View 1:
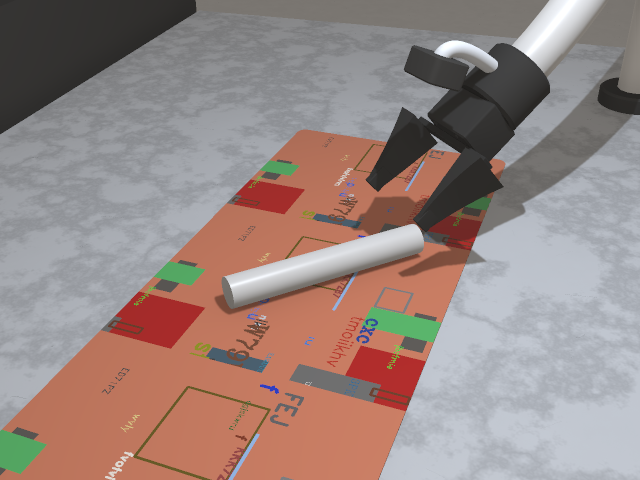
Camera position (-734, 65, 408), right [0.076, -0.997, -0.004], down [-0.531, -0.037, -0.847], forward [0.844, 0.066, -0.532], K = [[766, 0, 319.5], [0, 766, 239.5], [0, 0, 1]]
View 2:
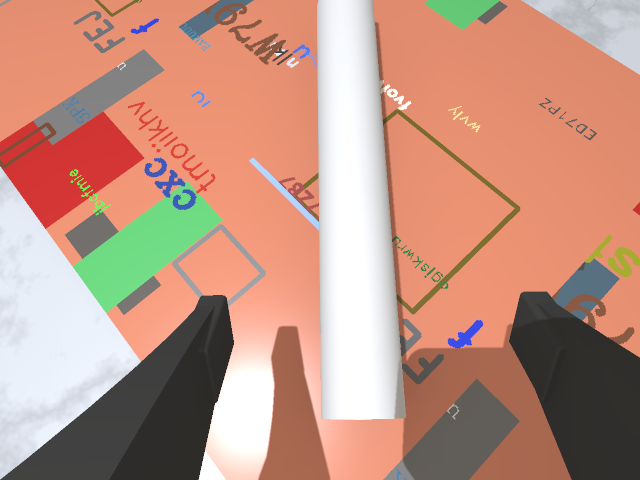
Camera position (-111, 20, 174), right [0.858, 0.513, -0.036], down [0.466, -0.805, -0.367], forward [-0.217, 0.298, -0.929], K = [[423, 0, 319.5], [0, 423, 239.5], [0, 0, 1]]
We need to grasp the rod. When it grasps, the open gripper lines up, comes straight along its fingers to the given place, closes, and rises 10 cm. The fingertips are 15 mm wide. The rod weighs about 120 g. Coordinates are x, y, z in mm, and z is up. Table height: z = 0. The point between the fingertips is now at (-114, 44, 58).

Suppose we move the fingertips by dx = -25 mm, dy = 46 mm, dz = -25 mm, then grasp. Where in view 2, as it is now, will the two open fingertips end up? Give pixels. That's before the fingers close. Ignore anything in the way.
(262, 193) and (468, 189)

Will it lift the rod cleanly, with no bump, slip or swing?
No.

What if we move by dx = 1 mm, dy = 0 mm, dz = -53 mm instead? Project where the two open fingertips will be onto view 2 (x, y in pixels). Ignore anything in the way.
(264, 347) and (462, 345)

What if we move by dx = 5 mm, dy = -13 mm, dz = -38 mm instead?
(246, 381) and (470, 380)

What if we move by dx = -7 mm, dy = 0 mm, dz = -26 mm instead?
(231, 324) and (463, 322)

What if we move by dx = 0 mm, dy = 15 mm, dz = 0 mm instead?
(261, 274) and (534, 270)

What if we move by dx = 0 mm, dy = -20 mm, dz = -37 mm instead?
(222, 392) and (448, 391)

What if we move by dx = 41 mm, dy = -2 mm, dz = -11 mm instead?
(355, 409) and (638, 408)
